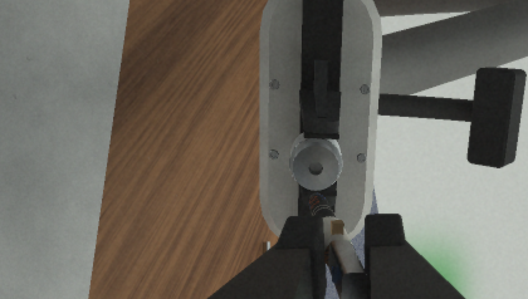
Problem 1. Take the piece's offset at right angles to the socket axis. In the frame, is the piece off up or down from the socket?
down

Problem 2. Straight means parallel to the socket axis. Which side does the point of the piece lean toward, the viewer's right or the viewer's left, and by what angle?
The viewer's left, 6°

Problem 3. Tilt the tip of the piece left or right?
Right

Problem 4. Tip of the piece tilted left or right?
Left
